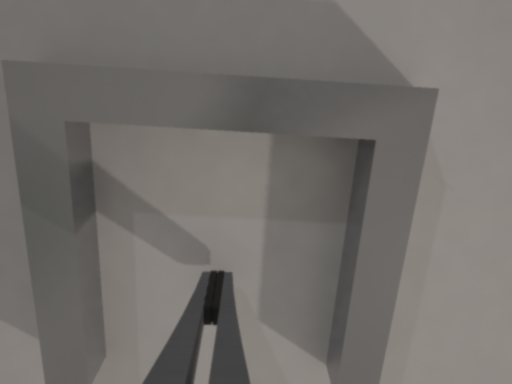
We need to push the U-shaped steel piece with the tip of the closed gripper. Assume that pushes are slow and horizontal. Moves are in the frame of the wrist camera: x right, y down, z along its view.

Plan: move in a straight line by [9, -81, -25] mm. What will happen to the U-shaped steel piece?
It slides along with almost no turn.

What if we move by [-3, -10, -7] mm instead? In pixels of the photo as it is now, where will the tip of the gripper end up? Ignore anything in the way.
[207, 254]

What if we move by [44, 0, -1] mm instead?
[344, 279]

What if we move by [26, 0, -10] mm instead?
[293, 285]

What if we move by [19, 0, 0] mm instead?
[270, 278]

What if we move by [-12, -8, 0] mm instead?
[183, 255]
